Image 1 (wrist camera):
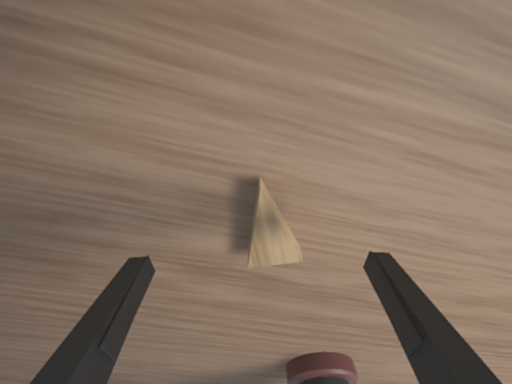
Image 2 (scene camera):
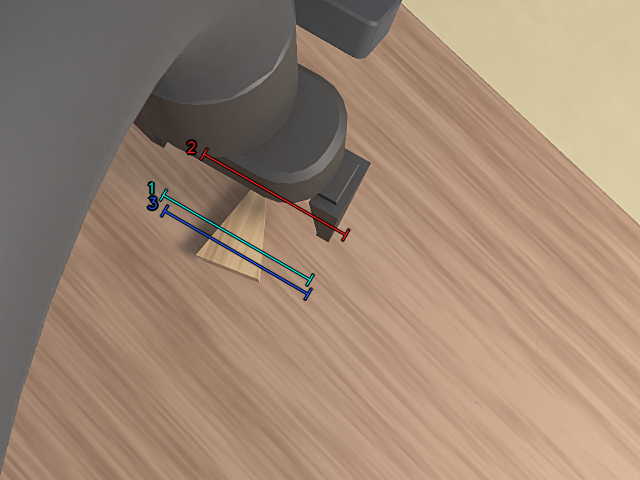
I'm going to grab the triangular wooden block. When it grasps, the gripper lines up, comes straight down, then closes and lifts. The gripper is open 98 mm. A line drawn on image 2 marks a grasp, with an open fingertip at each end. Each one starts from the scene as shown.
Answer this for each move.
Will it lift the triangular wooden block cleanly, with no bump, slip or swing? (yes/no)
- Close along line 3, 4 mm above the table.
yes
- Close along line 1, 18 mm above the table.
no
